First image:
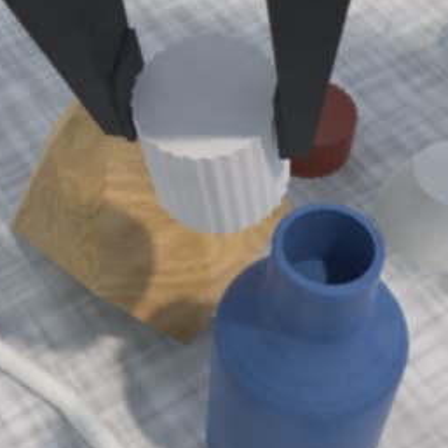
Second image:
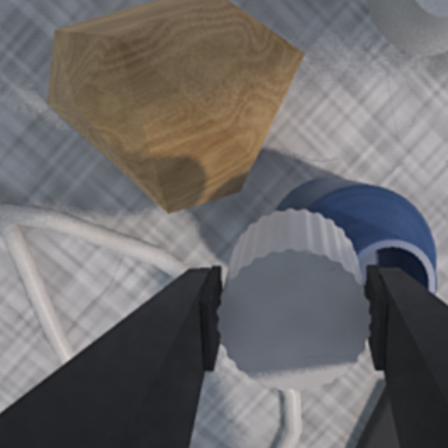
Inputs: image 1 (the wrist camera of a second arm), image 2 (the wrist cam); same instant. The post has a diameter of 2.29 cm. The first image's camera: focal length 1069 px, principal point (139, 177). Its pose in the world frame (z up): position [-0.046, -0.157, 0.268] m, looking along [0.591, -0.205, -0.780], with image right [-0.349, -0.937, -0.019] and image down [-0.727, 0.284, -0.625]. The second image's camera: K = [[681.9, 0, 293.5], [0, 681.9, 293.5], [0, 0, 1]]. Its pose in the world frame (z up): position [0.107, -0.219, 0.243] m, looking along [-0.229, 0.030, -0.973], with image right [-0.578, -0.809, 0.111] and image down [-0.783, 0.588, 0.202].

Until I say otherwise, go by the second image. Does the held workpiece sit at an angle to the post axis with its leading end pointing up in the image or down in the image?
Up

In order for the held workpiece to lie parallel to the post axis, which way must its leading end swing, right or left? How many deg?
Left, 6.2°

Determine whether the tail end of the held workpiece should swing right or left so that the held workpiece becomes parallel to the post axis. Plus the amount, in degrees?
Right, 6.2°

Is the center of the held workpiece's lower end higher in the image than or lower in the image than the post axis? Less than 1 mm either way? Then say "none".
Higher
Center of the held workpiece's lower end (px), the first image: (221, 174)
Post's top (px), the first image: (328, 246)
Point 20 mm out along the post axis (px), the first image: (341, 184)
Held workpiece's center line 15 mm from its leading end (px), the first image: (213, 133)
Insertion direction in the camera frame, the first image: [0.02, 0.62, 0.78]
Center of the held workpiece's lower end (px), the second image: (293, 270)
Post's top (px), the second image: (390, 286)
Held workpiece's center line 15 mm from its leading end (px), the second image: (294, 296)
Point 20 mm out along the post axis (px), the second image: (414, 304)
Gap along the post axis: 9.1 mm
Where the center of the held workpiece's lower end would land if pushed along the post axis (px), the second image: (289, 264)
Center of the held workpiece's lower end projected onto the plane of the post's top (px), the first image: (219, 201)
